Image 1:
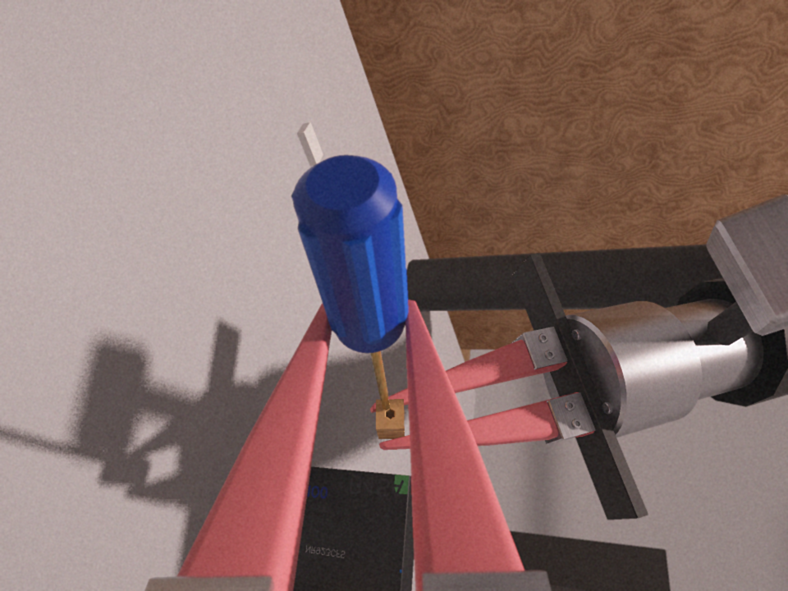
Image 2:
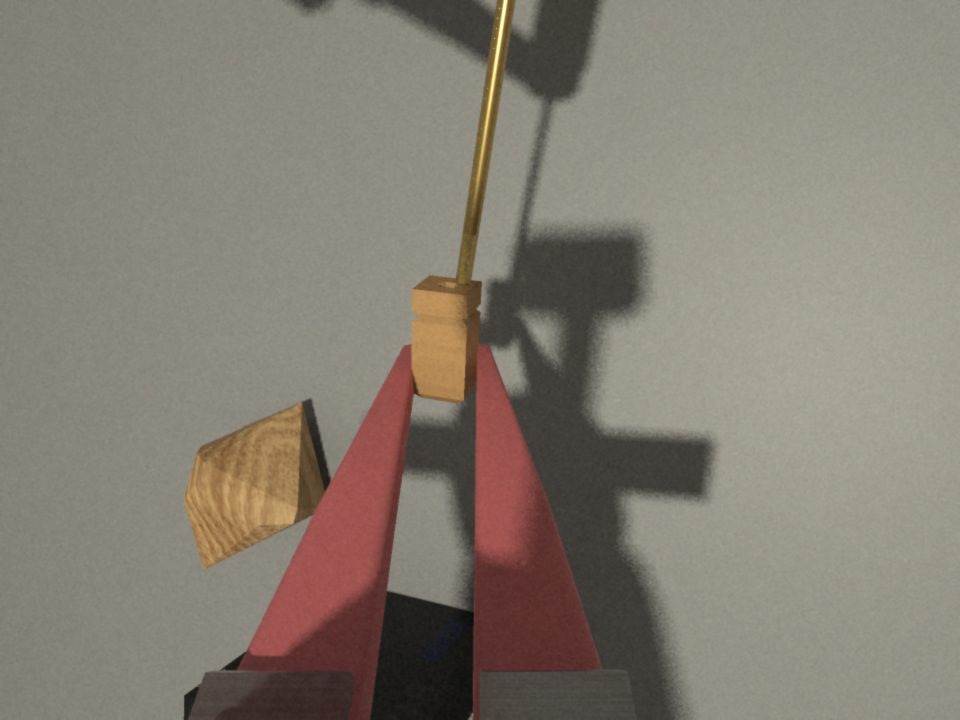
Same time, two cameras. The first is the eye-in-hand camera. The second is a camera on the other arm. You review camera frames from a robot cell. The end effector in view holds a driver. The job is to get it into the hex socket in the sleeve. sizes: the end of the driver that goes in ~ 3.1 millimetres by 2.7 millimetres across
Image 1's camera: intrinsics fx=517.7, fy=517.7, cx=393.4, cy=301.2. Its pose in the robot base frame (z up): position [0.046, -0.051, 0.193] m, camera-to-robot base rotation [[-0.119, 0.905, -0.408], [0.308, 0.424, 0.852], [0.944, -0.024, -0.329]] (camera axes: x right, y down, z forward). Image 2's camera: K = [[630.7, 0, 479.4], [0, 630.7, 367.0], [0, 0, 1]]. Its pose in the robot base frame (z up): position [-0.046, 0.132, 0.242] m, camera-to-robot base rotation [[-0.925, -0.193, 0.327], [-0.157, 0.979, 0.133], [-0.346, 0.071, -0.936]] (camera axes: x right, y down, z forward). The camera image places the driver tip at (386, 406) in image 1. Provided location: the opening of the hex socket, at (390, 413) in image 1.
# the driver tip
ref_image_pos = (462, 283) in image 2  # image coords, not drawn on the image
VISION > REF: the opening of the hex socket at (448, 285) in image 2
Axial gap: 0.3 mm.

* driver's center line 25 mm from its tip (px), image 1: (381, 382)
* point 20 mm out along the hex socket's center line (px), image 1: (388, 401)
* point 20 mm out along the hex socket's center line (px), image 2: (451, 180)
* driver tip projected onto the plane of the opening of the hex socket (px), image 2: (462, 284)
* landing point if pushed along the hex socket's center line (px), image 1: (386, 406)
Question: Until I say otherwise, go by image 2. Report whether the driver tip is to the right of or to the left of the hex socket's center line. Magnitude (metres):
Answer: 0.003 m right
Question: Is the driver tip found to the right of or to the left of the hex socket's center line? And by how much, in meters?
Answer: 0.003 m right
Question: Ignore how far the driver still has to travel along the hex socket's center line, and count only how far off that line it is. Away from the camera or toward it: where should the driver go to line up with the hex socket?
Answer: Toward it
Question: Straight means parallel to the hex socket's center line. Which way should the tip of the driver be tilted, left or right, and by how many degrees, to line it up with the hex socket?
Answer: Right, 6 degrees
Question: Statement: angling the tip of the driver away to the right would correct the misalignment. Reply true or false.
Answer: true
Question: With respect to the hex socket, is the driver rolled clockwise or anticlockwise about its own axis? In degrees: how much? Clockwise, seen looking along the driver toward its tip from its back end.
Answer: Can't tell exactly from this view: probably between 12° clockwise and 17° anticlockwise. A closer look or another angle would help.
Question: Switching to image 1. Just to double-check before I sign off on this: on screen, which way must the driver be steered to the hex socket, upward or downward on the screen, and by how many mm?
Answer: Downward, 3 mm
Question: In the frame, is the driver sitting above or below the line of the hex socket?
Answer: Above
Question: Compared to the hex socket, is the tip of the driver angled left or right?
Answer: Right.
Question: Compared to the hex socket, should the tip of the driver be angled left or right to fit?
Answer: Left.
